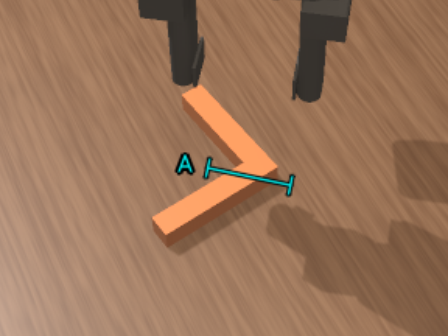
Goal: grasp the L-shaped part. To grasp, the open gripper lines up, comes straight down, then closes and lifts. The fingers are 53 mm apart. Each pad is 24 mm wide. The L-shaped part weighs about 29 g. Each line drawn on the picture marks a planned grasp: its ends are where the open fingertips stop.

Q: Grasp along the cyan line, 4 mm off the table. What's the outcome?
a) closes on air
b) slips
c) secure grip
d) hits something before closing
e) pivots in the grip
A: c
